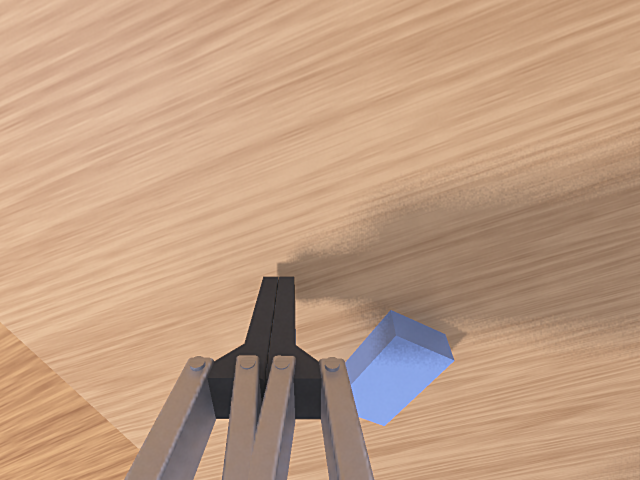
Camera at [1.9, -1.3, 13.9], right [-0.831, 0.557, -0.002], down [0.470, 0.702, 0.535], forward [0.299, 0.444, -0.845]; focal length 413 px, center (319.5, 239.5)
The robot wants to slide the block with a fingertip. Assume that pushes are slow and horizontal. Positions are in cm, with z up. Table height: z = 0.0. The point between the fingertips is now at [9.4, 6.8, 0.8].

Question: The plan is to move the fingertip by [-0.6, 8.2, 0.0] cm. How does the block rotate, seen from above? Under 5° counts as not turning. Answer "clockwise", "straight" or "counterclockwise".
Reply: counterclockwise

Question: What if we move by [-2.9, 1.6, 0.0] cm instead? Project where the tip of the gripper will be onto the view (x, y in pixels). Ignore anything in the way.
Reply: [361, 290]

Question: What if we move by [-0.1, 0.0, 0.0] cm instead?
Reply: [281, 294]
